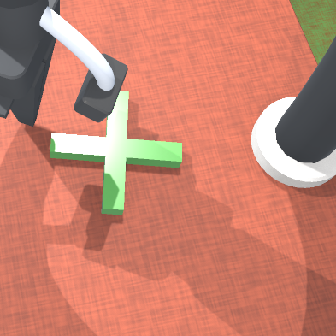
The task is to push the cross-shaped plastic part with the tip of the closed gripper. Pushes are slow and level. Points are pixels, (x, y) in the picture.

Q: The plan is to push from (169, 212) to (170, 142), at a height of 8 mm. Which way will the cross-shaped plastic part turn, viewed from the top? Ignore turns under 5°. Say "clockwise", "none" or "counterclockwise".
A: counterclockwise
